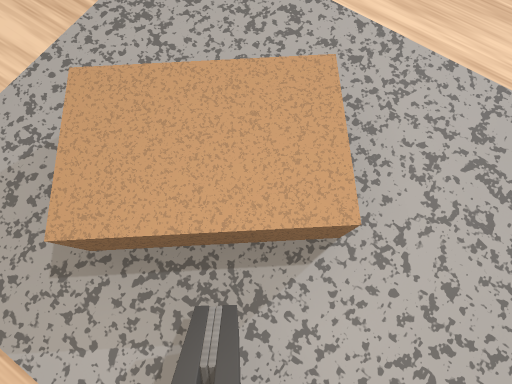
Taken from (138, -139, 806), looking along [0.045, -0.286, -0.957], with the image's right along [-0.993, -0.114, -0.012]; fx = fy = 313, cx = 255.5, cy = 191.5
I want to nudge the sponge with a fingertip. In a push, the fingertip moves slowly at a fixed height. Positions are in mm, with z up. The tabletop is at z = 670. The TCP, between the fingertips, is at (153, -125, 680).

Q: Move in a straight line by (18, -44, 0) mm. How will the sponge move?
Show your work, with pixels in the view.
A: The push goes from (217, 321) to (189, 204).
In the view, it goes mostly up.
The center of mass is at (209, 155). Projected to the push's height, it's at (210, 160).
The push's line passes left of the center of mass.
Pushing up, left of the center of mass, turns it clockwise.
Answer: It slides, and turns clockwise by about 5° (seen from above).

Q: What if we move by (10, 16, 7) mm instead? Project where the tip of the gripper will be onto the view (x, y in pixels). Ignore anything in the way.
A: (180, 369)
